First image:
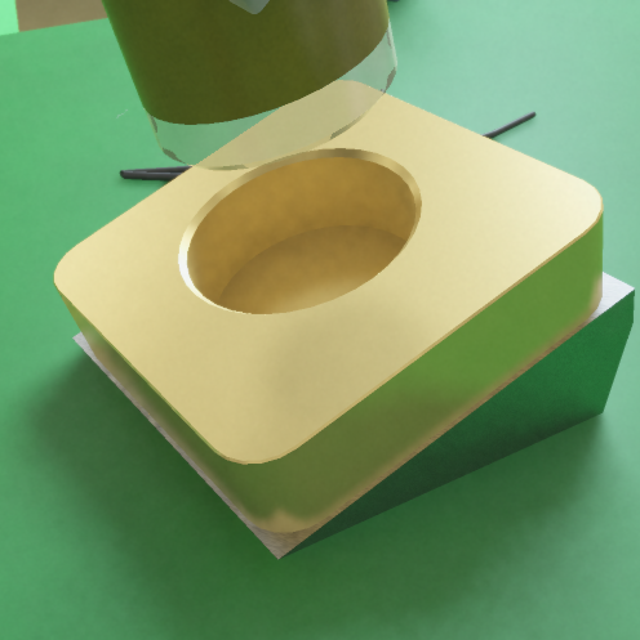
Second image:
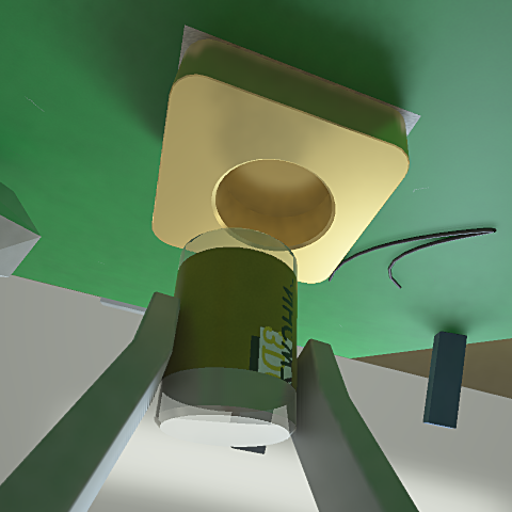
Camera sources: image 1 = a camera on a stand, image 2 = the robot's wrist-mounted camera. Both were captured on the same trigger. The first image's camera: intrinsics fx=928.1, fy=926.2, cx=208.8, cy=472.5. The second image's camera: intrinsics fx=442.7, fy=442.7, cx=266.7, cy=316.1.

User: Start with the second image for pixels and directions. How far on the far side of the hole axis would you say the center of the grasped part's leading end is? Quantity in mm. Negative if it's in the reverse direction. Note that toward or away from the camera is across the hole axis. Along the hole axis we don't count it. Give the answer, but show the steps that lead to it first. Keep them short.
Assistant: The second image: leading end at (239, 261), hole at (273, 210)
The first image: leading end at (275, 106), hole at (295, 225)
Let g be the gap along the axis, d the offset away from the second image's camera, and s the offset to the right in the second image
s ≈ -10.1 mm
In the second image it looks 20.3 mm out along the axis: 0.7 g + 0.71 d + 0.03 s = 20.3
In the first image it looks 2.7 mm across the axis (right is positive): 0.8 d - 0.6 s = 2.7
Solving: g = 33.7 mm, d = -4.2 mm
=> -4.2

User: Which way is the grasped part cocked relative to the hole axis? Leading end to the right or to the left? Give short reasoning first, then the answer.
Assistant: Leading end at (239, 261)
50 mm back along its center line: (228, 389)
If it were straight, that would be at (218, 384)
The difference has a component of 11.2 px to the right
At about 3.13 px/mm, that's 11.2 / 3.13 = 3.6 mm
Its tail end leans asin(3.6 / 50) = 4° that way, so its leading end points to the left
=> Left

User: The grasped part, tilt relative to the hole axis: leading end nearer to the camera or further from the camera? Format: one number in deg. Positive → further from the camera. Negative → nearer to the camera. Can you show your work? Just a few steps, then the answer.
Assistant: If it were straight, the grasped part would be seen about 52° from end-on
It's seen about 55° from end-on
Its tail end leans 55 - 52 = 3° further from the camera, so its leading end points nearer to the camera
=> -3

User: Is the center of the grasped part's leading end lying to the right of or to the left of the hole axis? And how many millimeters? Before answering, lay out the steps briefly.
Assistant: Leading end at (239, 261), hole at (273, 210)
Gap along the axis ≈ 33.4 mm
Pushed straight in, it lands at (250, 199)
Its miss has a component of 24.0 px to the left
Scale that way ≈ 2.38 px/mm
Offset = 24.0 / 2.38 = 10.1 mm
=> 10.1 mm left
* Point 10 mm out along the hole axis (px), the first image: (283, 187)
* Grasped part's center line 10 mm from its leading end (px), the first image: (260, 52)
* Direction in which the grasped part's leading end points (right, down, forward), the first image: [0.32, 0.66, 0.68]
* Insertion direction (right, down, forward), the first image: [0.31, 0.59, 0.74]
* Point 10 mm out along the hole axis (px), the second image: (270, 227)
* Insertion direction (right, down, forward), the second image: [0.10, -0.84, 0.53]
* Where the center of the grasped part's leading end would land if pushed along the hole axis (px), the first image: (317, 251)

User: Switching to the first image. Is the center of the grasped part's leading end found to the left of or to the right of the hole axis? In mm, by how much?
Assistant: 2.8 mm right

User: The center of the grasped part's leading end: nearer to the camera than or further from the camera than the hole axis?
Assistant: Nearer

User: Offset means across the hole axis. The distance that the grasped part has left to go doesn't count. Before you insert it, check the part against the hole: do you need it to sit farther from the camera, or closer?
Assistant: Farther
